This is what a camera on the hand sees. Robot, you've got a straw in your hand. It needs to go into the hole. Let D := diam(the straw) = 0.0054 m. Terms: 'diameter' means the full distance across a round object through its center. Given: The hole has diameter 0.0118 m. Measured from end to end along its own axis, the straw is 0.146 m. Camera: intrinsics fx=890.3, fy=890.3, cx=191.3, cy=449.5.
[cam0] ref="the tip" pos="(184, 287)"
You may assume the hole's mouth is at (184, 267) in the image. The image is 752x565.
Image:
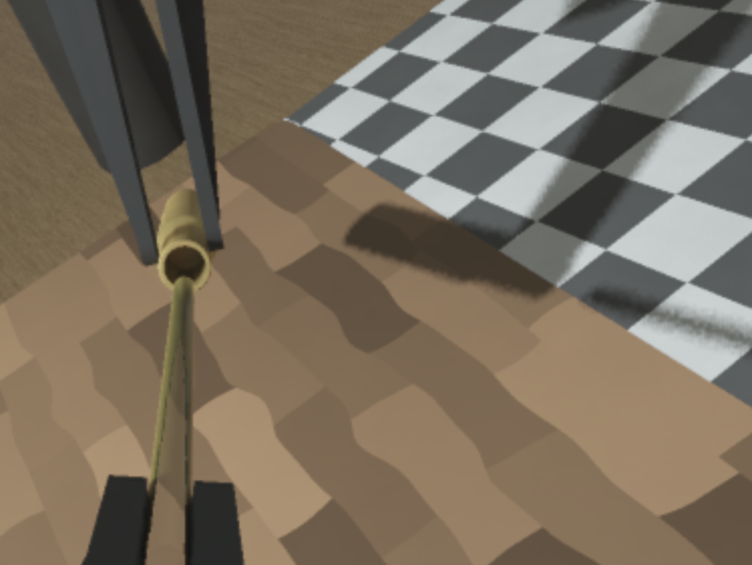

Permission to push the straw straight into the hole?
Yes. It's lined up and straight, so guide it straight in.
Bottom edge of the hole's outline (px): (184, 288)
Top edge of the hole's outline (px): (184, 245)
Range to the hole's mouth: 25.1 cm
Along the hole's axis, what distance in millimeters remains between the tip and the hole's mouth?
Unclear from nearly end-on: about 14 to 40 mm. A look from the side would settle it.
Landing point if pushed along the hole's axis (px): (185, 272)
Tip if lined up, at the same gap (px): (184, 281)
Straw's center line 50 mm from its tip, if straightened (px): (181, 336)
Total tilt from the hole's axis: 0°
